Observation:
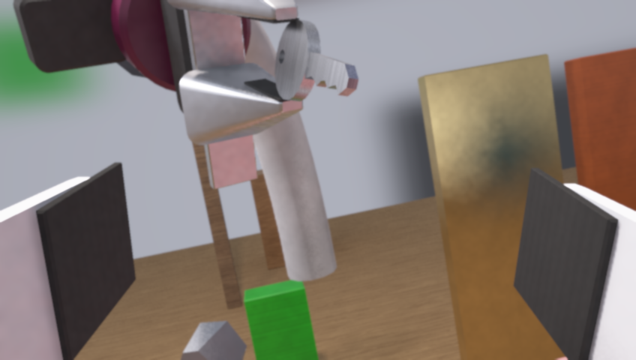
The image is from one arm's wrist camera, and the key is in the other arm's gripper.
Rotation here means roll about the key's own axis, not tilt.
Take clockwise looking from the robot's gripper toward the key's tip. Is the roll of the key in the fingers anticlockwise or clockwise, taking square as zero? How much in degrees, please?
Anticlockwise, 15°

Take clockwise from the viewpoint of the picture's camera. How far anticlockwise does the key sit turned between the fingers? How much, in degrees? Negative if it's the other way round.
-15

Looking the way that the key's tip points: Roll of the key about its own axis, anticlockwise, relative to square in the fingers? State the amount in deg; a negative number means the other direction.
15
